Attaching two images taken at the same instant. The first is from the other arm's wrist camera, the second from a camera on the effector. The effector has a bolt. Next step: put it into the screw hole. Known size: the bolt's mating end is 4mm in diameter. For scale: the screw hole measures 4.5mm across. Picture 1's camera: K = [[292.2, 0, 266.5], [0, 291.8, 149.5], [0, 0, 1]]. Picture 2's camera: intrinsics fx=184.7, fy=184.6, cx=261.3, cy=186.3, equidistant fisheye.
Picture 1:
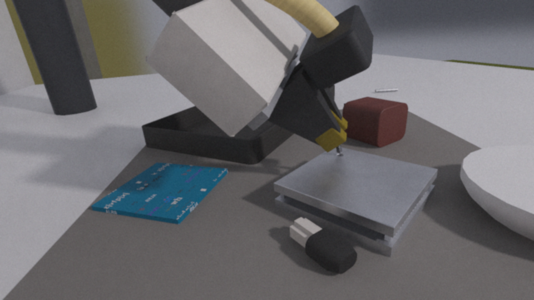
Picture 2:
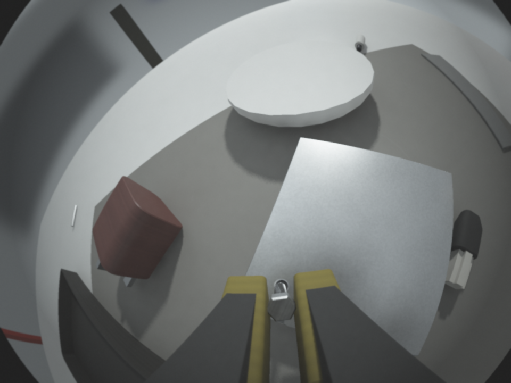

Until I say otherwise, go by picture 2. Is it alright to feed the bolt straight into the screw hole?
No. Swing the bolt's back end 13° to the left and 10° toward the top of the picture, pivoting on its leading end. Then guide it straight in.
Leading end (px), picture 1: (339, 152)
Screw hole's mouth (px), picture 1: (340, 155)
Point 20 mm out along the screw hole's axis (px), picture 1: (341, 129)
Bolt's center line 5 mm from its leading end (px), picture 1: (338, 146)
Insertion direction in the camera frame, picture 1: [0.06, 0.92, 0.38]
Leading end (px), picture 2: (280, 288)
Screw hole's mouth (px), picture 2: (281, 286)
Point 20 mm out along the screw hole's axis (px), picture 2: (264, 291)
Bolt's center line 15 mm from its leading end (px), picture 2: (281, 301)
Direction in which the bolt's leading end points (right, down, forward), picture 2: [0.08, 0.29, 0.95]
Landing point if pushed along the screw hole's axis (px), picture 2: (281, 287)
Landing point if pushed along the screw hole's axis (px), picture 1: (339, 155)

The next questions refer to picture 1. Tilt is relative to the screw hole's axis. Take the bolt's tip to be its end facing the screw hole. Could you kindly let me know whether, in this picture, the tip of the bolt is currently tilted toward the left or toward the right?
The tip is tilted toward the right.

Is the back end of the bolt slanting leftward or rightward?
It slants leftward.
